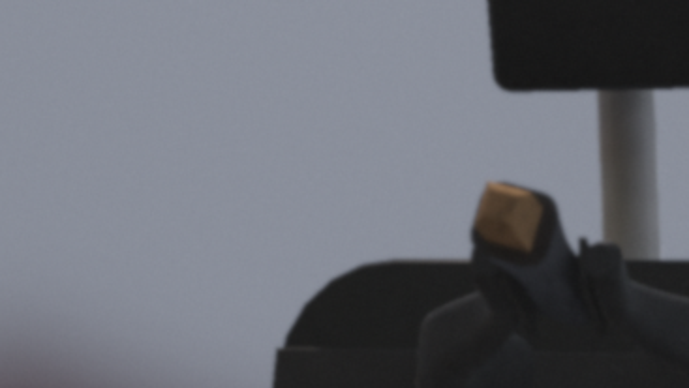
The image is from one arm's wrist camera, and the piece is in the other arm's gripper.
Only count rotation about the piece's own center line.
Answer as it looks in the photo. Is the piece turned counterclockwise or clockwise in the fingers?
clockwise

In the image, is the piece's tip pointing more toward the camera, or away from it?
toward
